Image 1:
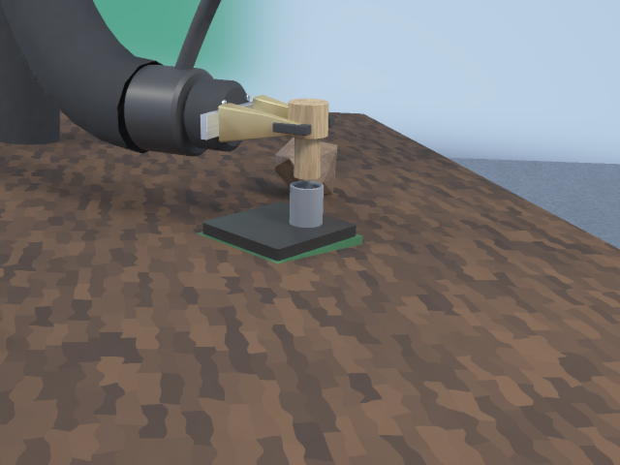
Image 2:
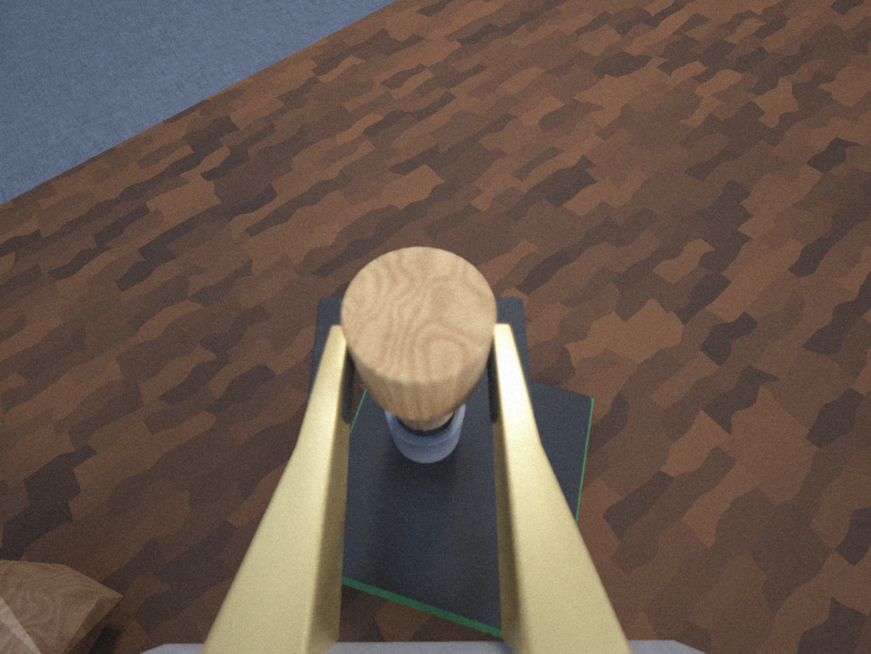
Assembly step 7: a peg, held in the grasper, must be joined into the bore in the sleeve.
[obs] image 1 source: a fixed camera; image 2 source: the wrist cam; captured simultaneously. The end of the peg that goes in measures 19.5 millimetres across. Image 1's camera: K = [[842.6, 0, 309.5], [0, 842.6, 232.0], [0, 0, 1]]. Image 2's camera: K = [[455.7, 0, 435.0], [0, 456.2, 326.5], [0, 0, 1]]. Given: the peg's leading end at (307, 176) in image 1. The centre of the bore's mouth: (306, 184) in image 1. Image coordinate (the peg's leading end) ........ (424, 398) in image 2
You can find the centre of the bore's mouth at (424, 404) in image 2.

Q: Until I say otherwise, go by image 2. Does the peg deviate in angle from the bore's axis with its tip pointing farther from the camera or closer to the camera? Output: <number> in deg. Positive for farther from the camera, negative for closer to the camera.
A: 0

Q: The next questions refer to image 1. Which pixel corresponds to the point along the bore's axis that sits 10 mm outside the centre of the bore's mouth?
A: (307, 172)

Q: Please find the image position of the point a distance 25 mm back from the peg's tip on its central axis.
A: (307, 143)

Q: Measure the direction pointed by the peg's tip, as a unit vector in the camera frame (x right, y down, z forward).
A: [-0.02, 0.95, 0.31]

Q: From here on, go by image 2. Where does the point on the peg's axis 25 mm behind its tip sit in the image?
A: (422, 368)

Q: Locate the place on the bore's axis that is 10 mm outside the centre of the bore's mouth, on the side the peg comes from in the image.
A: (424, 394)

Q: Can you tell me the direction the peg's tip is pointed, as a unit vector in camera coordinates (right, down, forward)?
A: [0.00, 0.44, 0.90]

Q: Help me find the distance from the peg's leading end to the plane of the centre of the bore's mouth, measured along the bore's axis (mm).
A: 7

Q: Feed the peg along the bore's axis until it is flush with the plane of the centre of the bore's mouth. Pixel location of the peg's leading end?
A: (424, 404)

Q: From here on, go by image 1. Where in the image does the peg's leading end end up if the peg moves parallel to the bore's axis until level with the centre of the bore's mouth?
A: (306, 184)
